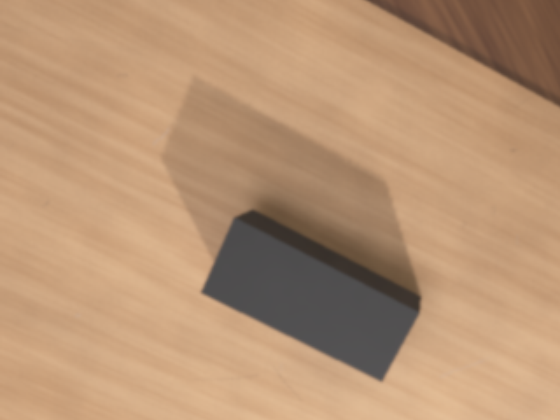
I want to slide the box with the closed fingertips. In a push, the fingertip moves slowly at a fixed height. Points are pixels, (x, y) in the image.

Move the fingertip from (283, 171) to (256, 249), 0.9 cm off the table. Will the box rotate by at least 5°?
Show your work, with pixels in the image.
In the image, it goes mostly down.
The center of mass is at (316, 294).
The push's line passes left of the center of mass.
Pushing down, left of the center of mass, turns it counterclockwise.
Answer: Yes
